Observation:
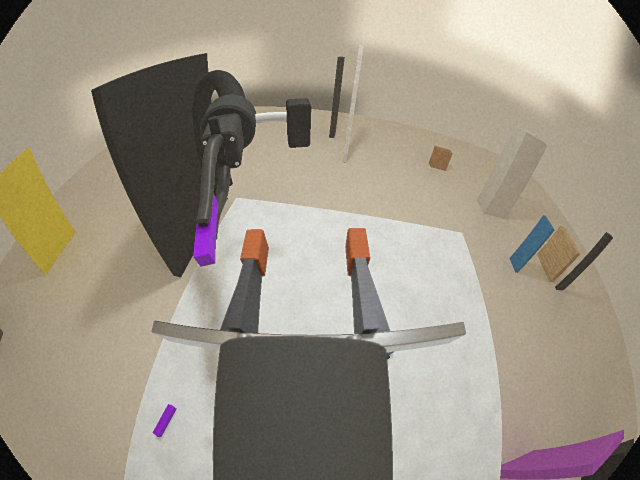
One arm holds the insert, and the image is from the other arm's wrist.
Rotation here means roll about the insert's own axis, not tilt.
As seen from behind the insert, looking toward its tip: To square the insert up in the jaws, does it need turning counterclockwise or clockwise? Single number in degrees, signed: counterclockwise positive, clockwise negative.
+4
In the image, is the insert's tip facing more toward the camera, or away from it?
Toward
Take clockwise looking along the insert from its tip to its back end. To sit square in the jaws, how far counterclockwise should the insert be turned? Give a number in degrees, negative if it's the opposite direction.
-4
